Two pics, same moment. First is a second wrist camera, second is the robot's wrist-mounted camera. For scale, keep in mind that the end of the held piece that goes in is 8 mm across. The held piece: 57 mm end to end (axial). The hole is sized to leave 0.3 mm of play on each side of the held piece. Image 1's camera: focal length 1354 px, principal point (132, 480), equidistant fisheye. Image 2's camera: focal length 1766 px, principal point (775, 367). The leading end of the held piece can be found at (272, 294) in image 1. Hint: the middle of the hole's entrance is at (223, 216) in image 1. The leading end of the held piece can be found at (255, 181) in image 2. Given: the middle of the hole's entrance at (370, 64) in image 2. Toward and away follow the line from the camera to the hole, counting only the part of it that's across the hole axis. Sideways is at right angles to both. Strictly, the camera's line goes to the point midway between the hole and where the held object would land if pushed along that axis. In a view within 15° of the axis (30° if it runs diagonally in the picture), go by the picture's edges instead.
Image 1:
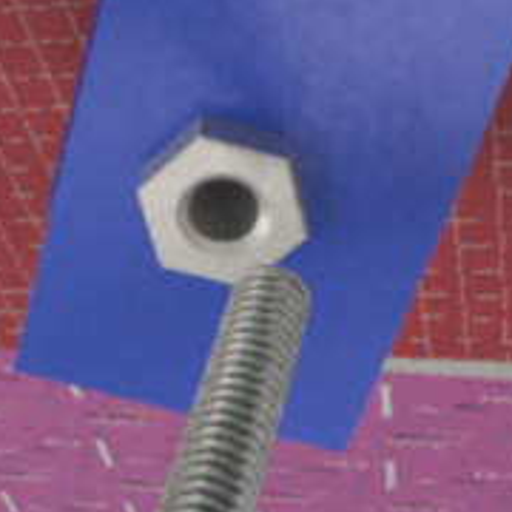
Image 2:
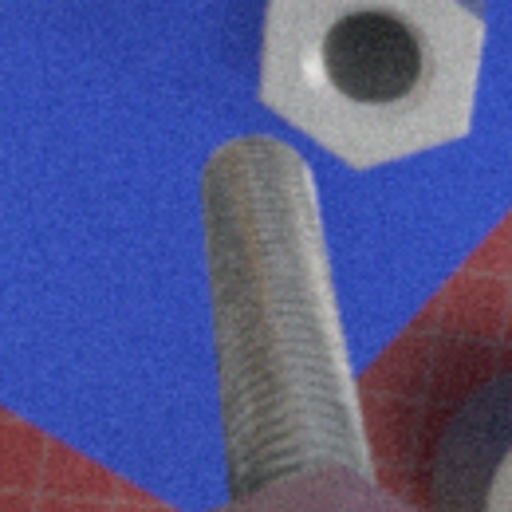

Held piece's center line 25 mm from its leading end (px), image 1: (220, 465)
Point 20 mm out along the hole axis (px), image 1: (217, 310)
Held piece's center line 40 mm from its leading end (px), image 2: (299, 473)
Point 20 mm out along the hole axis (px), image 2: (347, 160)
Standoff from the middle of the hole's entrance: 22.0 mm
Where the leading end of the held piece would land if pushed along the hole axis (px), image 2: (292, 71)
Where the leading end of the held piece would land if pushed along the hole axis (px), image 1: (272, 191)

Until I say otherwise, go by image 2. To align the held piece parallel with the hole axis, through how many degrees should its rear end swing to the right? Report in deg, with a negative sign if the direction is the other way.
-10.6

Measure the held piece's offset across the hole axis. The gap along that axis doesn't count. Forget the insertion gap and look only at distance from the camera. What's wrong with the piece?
Too far from the camera.

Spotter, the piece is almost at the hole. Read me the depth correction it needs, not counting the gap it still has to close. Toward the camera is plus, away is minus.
+2.8 mm

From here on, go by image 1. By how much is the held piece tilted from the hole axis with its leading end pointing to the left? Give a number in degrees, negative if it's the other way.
-10.0

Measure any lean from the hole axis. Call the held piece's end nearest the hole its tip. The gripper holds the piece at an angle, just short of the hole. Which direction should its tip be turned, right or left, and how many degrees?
Left, 10.0 degrees

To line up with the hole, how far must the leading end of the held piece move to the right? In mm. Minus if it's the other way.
-5.6

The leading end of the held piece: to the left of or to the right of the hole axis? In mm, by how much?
Right, 5.6 mm
